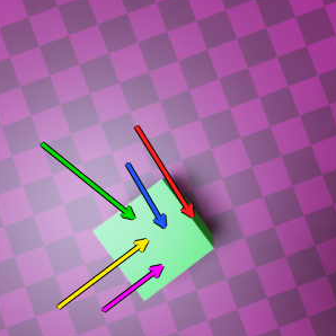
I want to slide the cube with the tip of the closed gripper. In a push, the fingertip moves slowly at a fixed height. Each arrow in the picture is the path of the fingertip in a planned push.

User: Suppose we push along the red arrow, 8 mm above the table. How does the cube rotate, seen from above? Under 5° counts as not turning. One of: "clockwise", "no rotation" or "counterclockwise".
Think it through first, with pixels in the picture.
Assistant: The push goes from (136, 127) to (191, 215).
In the picture, it goes mostly down.
The center of mass is at (157, 233).
The push's line passes right of the center of mass.
Pushing down, right of the center of mass, turns it clockwise.
Answer: clockwise
